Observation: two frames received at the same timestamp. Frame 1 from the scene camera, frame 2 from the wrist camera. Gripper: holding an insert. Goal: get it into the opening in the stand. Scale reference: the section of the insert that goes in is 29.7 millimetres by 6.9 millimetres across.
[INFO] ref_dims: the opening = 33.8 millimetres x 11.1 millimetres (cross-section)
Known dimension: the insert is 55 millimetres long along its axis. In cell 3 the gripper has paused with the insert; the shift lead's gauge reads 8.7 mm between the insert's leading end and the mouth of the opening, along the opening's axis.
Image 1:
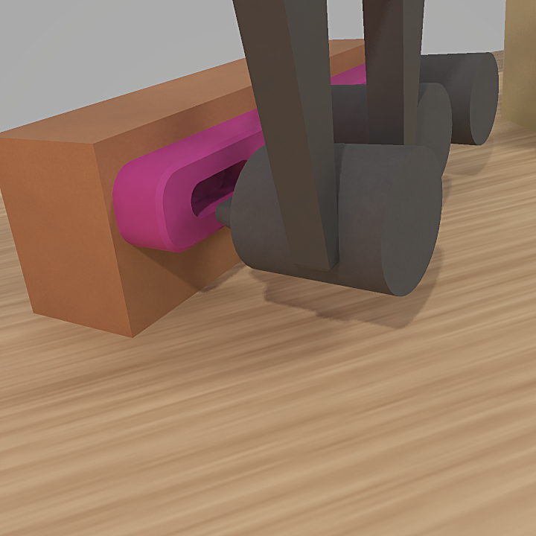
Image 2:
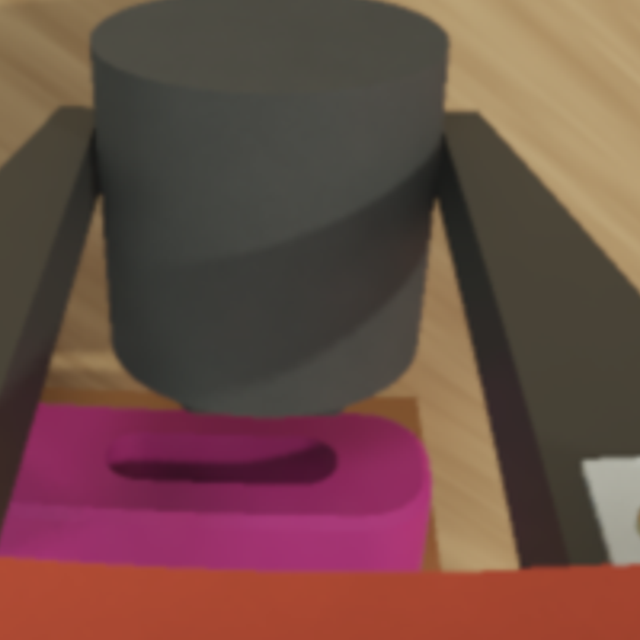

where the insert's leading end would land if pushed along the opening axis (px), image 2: (261, 451)
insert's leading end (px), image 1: (237, 202)
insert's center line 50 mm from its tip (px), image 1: (395, 219)
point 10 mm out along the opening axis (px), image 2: (221, 404)
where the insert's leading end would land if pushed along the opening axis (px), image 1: (214, 199)
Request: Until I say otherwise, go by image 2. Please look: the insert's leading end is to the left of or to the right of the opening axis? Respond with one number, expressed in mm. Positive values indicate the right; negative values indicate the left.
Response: 5.8
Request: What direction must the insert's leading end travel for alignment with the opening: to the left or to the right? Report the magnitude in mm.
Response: left, 5.8 mm
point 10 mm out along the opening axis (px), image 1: (251, 190)
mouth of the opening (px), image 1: (224, 187)
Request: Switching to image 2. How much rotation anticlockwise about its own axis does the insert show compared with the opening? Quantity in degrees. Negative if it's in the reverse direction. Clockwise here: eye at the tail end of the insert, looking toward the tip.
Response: 0
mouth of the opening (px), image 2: (221, 458)
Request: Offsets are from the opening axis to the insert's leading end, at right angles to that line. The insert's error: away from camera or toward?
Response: Away from the camera.
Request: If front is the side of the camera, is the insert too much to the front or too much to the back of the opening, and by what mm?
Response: Too much to the back, 1.8 mm.
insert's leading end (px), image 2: (262, 404)
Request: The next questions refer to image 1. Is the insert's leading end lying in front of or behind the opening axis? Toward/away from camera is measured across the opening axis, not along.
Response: in front
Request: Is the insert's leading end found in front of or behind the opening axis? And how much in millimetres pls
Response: in front, 4.6 mm
